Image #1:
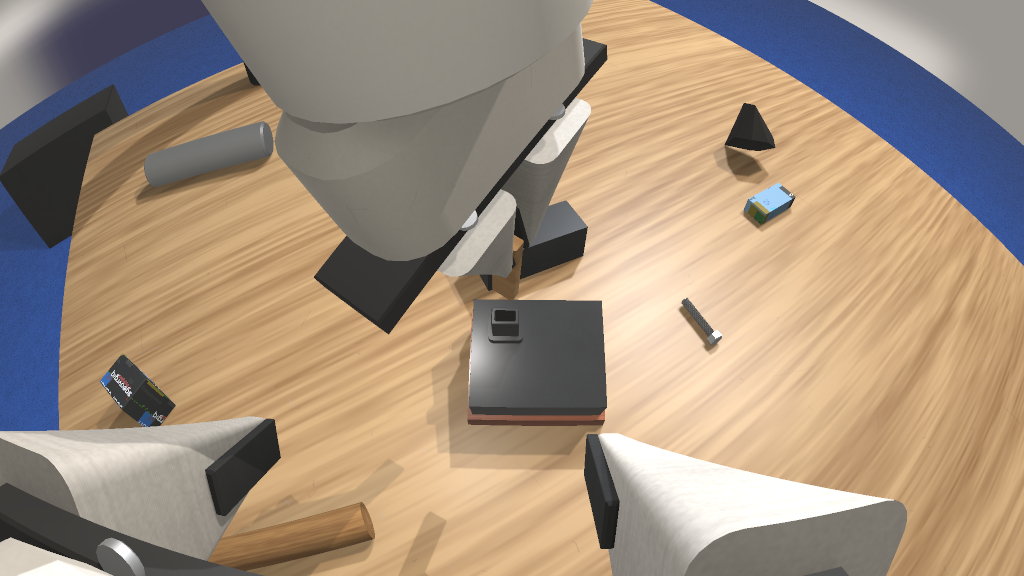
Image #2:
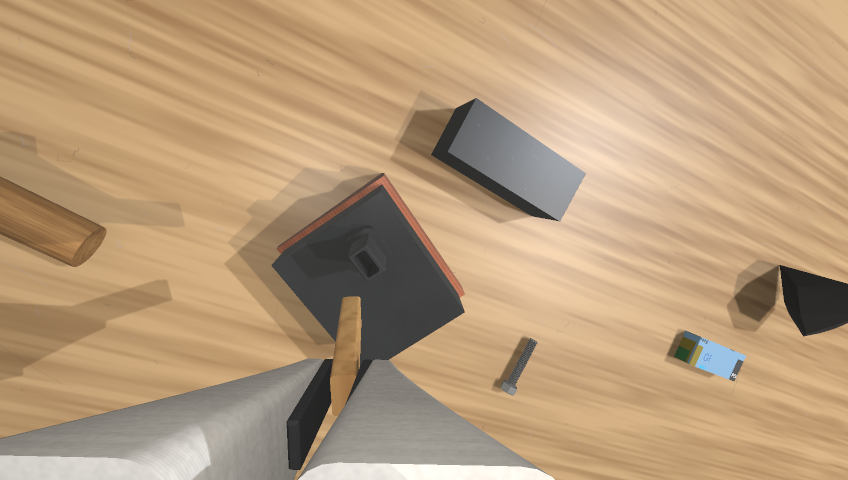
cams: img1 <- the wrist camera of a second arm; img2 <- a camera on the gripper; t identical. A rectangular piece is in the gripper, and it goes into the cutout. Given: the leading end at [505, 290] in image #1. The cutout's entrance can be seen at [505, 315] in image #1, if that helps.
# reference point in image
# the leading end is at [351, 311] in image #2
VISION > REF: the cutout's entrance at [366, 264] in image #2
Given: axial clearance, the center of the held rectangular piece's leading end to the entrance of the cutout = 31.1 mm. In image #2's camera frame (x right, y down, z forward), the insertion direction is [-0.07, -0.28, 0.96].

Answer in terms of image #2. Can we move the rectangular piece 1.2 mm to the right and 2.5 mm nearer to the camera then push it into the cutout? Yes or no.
No. Swing the rectangular piece's back end 4° to the left, pivoting on its leading end. Roll it 34° anticlockwise, as seen from its back end. Then make that move, and guide it straight in.

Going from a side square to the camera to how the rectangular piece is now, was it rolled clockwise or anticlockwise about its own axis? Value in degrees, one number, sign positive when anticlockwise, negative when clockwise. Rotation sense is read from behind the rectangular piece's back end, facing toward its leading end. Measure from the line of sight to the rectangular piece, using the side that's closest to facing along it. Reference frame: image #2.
7
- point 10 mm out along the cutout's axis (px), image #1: [504, 306]
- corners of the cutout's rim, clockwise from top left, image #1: [494, 310], [516, 310], [515, 321], [494, 321]
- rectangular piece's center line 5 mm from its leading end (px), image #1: [505, 283]
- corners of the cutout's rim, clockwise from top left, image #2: [352, 257], [364, 249], [380, 270], [368, 278]
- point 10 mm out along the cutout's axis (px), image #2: [364, 274]
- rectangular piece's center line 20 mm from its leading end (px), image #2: [348, 354]
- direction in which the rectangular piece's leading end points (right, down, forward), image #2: [-0.13, -0.29, 0.95]
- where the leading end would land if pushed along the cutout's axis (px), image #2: [361, 270]
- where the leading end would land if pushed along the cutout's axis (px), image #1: [506, 321]
